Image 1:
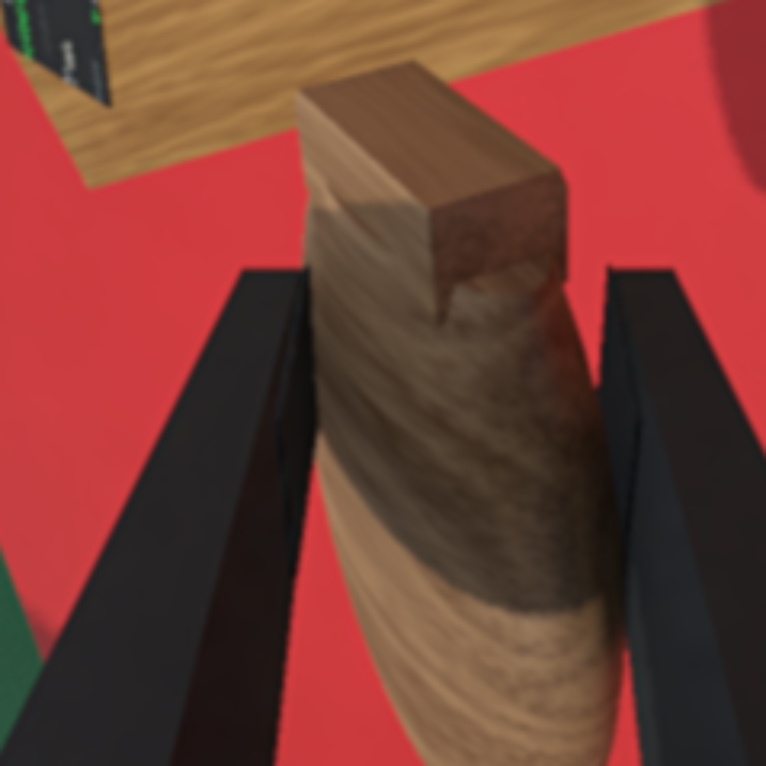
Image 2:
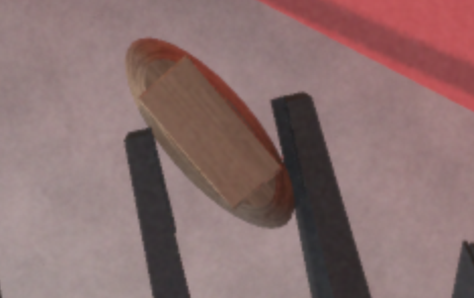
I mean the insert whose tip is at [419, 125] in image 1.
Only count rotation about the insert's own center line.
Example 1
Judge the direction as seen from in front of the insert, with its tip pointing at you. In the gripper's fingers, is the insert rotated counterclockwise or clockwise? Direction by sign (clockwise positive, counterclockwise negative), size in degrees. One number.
-27.6
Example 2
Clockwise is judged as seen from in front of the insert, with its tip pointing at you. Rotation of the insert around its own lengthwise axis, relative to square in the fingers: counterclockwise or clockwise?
Counterclockwise
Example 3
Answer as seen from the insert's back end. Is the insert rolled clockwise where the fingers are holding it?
Yes
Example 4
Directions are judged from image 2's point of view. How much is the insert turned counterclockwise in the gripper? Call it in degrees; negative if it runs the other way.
27.6
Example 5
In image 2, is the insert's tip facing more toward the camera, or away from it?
Toward
